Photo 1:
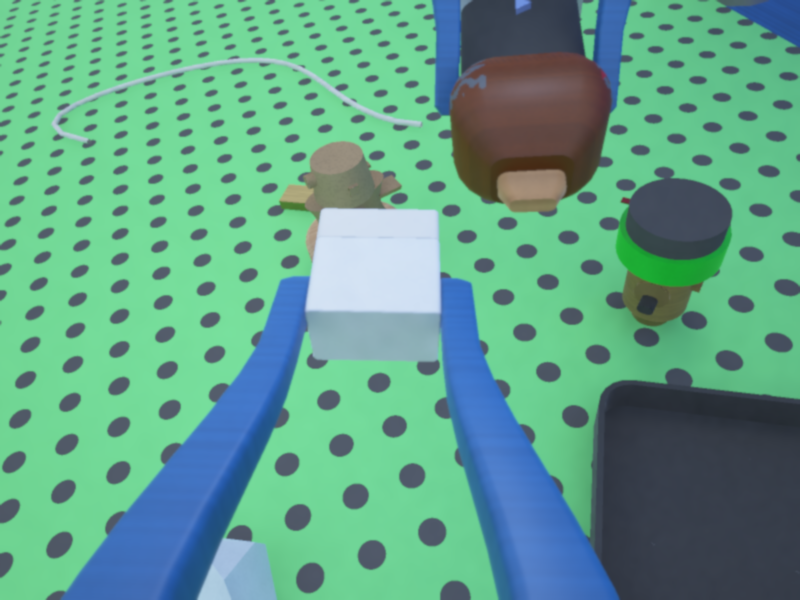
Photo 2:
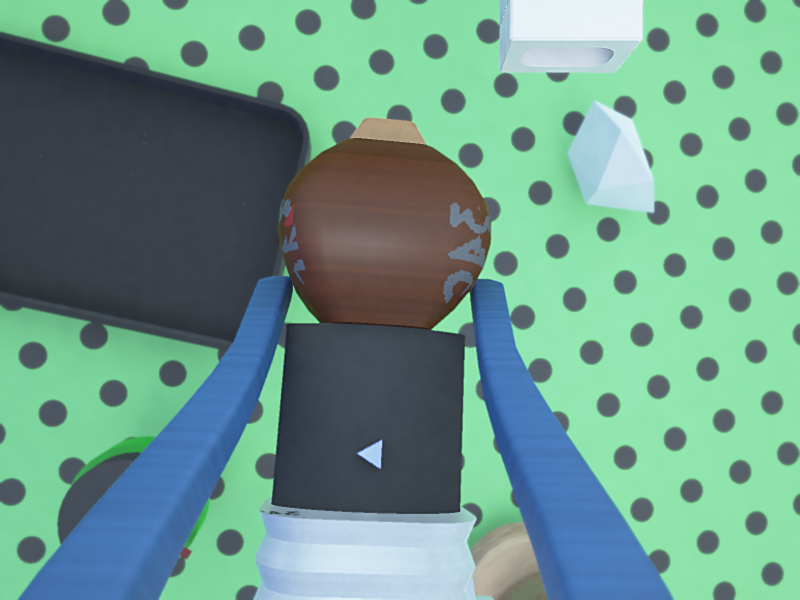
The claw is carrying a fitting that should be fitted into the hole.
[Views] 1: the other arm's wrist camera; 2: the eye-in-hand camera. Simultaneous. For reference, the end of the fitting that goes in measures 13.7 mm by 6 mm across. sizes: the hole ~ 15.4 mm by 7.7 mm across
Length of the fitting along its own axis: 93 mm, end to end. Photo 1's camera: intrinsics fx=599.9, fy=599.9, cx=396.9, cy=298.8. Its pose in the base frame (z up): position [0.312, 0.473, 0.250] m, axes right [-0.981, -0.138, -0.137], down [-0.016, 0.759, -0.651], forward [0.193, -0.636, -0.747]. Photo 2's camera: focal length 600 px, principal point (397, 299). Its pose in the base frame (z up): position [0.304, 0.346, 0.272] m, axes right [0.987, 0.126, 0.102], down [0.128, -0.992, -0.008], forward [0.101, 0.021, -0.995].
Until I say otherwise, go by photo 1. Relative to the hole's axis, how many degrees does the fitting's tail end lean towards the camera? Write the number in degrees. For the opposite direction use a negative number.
10
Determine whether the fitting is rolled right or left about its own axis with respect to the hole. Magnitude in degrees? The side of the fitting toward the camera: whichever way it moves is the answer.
7° left
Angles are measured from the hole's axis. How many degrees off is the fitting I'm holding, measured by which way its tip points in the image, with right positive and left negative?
-3°
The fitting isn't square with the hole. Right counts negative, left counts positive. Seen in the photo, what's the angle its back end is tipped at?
-3°
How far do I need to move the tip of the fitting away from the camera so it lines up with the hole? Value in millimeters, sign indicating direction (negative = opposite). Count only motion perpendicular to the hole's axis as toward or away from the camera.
-5.4
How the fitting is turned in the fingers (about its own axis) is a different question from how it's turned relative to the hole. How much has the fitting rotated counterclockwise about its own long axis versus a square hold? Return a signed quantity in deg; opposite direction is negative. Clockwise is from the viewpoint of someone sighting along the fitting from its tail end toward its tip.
-7
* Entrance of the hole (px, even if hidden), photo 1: (380, 235)
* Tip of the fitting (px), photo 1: (532, 205)
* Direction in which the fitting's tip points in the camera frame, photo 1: [-0.06, 0.86, -0.50]
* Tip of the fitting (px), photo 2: (389, 124)
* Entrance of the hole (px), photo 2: (566, 57)
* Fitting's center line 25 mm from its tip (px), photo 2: (381, 262)
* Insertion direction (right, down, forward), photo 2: [0.01, -1.00, 0.02]
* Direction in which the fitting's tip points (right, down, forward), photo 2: [0.05, -0.98, 0.20]
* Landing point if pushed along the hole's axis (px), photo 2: (390, 61)
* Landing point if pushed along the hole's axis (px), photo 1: (539, 244)
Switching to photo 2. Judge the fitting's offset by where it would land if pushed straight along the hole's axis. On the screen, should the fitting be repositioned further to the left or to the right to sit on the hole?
It should be repositioned further to the right.
